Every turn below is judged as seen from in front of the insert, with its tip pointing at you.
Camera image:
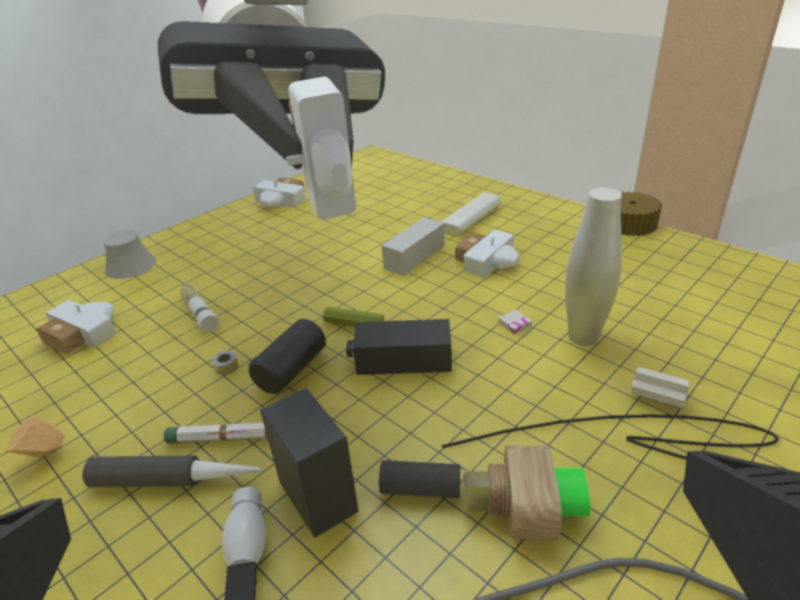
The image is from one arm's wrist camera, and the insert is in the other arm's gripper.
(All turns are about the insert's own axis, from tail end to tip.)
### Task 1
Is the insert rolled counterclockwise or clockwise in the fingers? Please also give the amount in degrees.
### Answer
counterclockwise, 11 degrees
